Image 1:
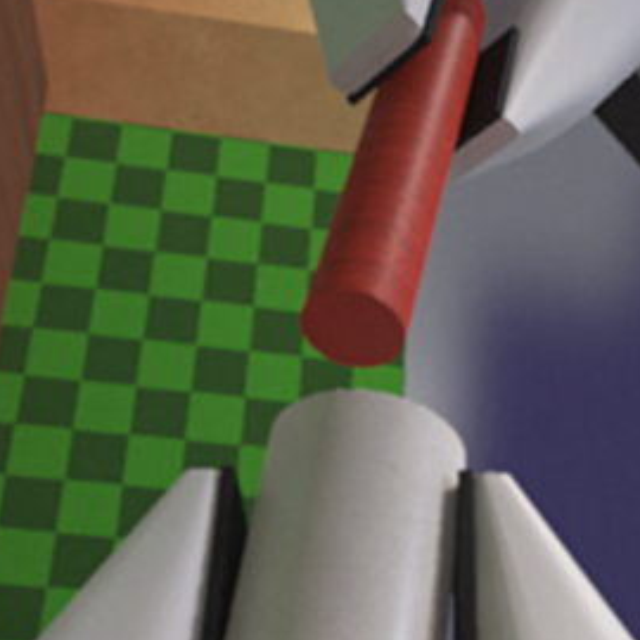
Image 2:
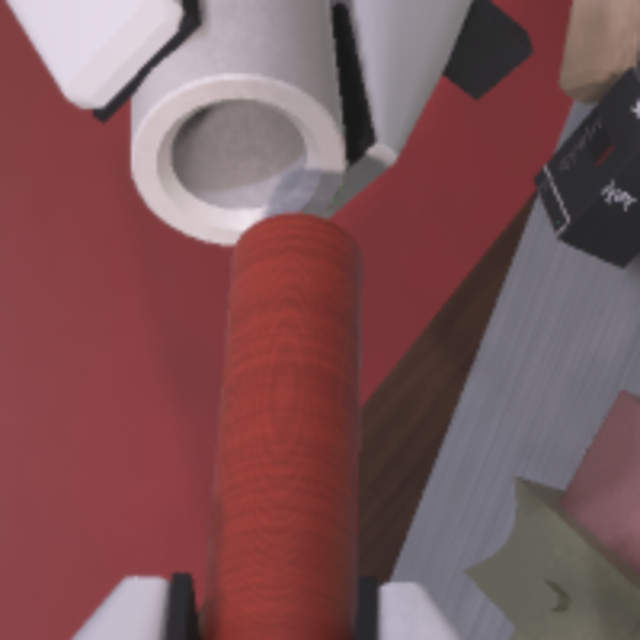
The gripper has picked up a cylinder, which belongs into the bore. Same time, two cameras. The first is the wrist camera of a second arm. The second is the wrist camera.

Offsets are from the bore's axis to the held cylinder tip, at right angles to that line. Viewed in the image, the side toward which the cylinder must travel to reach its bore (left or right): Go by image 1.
Right
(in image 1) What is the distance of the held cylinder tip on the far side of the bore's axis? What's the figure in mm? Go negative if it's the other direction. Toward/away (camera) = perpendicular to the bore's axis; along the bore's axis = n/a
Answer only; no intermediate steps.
-3.5
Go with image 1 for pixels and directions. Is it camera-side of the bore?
Yes.
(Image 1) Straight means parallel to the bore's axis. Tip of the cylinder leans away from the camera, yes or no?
No
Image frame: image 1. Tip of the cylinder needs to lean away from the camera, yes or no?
Yes
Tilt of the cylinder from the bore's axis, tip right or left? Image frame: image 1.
left
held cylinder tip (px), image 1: (352, 330)
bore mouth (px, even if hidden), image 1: (367, 449)
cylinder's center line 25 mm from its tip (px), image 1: (388, 207)
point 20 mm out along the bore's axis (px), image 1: (387, 328)
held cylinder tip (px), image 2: (297, 263)
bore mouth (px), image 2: (239, 167)
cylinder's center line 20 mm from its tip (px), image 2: (290, 405)
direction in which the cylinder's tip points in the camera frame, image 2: [0.00, -0.85, 0.53]
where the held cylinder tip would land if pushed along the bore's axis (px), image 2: (289, 164)
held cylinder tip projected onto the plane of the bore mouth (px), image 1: (334, 426)
